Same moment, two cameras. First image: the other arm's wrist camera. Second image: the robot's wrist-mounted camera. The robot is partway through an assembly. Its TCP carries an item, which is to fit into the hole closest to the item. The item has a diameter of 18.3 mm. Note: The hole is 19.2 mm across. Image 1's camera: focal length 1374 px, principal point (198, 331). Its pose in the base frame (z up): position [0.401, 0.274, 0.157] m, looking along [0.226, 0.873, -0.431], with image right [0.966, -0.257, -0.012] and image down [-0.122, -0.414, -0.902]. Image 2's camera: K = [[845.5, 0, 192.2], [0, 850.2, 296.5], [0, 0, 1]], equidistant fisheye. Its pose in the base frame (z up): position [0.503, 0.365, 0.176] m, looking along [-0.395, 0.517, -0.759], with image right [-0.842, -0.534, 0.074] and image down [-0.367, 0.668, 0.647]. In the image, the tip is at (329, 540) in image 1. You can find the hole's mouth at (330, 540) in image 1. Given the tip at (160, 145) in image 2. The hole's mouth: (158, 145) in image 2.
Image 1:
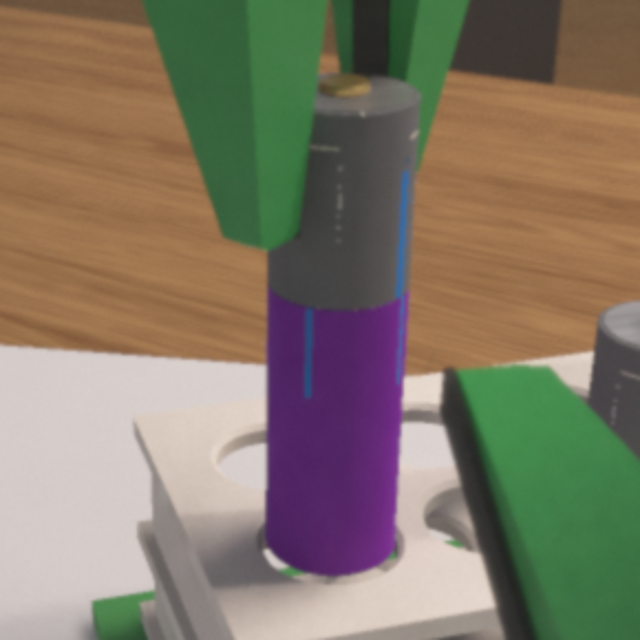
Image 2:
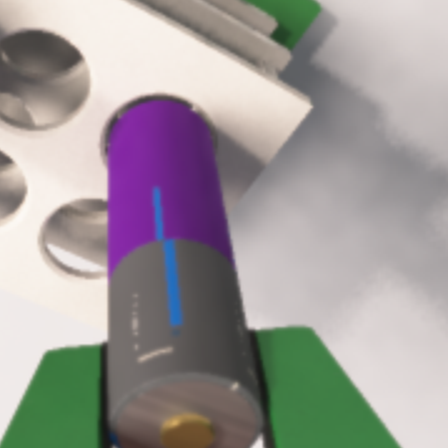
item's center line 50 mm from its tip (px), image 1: (340, 207)
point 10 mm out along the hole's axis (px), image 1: (332, 480)
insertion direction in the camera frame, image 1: [0.01, 0.90, 0.43]
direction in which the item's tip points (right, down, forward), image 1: [0.01, 0.90, 0.43]
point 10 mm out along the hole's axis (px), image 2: (161, 175)
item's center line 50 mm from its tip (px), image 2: (178, 342)
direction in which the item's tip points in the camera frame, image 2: [-0.08, -0.65, 0.76]
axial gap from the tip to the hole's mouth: 0.2 mm
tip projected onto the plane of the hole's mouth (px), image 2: (160, 145)
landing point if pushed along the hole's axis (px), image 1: (329, 541)
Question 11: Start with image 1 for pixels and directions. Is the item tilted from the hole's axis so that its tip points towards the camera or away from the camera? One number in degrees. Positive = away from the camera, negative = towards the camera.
0
